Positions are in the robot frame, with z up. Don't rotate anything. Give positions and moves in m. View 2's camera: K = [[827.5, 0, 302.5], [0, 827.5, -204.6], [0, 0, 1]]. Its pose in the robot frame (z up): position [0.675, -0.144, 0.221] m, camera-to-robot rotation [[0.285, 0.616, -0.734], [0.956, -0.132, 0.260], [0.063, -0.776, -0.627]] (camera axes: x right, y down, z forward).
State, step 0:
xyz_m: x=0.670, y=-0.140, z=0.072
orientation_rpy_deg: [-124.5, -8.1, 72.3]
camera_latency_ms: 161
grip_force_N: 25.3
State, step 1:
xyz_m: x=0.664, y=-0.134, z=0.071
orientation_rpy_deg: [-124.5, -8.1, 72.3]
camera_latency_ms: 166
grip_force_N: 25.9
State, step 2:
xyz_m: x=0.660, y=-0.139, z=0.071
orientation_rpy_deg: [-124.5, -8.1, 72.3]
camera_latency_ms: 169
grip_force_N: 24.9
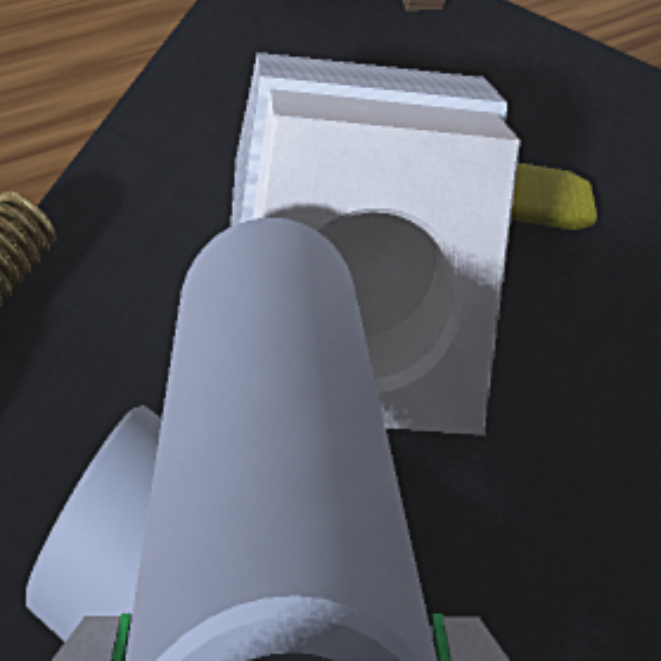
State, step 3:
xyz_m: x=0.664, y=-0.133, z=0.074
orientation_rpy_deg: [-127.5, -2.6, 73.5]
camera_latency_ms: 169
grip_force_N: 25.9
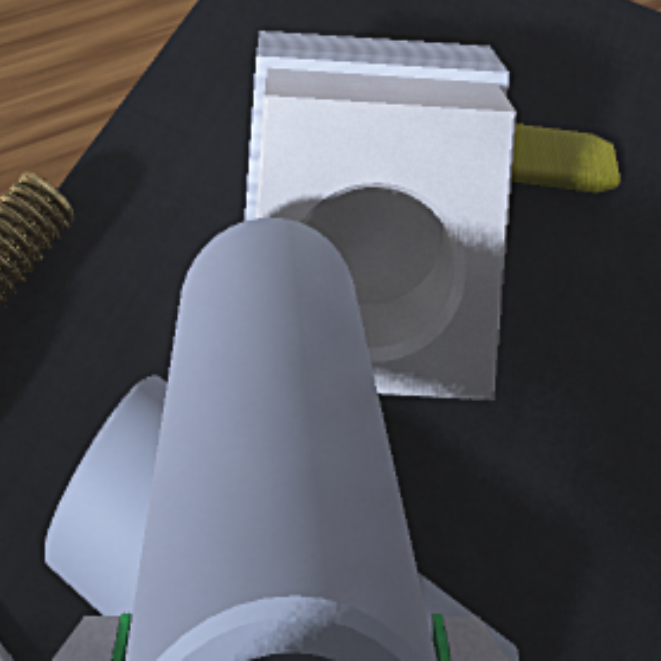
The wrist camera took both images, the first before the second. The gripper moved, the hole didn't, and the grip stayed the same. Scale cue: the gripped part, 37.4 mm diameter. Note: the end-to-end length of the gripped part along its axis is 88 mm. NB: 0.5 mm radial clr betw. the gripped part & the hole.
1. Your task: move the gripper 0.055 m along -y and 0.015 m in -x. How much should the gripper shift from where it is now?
x=-0.015, y=-0.055, z=0.000
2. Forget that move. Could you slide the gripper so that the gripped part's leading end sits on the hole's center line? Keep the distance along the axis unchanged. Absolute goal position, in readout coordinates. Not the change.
x=0.673, y=-0.110, z=0.073
